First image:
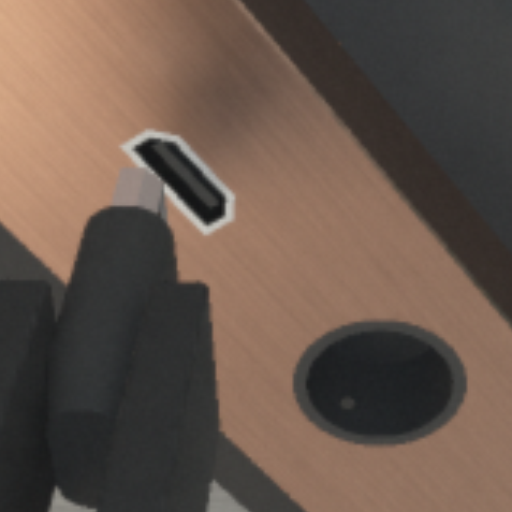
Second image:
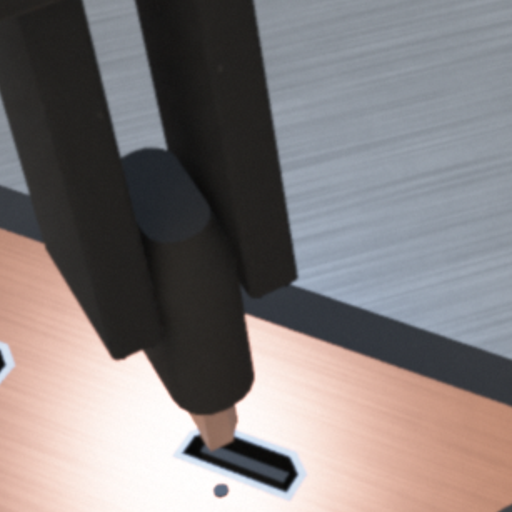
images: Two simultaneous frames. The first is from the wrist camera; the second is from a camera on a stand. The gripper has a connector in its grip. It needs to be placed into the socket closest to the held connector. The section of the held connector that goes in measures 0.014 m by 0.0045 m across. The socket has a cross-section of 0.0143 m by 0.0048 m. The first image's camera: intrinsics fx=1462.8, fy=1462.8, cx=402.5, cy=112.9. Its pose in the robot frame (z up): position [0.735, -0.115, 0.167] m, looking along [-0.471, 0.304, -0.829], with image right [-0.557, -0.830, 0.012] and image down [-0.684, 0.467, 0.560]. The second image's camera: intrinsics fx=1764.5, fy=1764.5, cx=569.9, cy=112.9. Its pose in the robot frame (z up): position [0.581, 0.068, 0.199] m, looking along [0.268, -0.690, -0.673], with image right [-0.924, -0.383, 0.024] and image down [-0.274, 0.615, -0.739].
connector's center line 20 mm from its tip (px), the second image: (179, 290)
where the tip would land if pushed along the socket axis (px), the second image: (212, 454)

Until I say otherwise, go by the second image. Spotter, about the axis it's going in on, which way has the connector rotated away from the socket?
Clockwise

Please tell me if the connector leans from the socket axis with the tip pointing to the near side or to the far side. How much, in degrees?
3 degrees to the far side
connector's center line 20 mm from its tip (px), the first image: (117, 342)
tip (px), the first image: (147, 214)

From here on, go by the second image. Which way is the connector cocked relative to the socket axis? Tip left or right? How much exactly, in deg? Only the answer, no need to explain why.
1 degree right

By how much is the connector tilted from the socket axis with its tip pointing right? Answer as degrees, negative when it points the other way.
1
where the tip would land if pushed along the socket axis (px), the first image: (159, 162)
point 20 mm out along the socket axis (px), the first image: (164, 289)
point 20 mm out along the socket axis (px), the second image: (225, 348)
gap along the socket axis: 10.1 mm
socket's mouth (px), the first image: (185, 179)
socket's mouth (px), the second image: (243, 458)

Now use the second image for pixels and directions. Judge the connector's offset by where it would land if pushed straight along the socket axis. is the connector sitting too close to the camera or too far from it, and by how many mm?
too far from the camera, 1.5 mm

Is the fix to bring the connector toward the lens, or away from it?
Toward the lens, 1.5 mm.
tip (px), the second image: (202, 400)
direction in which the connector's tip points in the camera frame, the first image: [0.01, -0.59, 0.81]

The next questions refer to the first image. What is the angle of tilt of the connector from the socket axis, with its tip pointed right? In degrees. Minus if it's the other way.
1
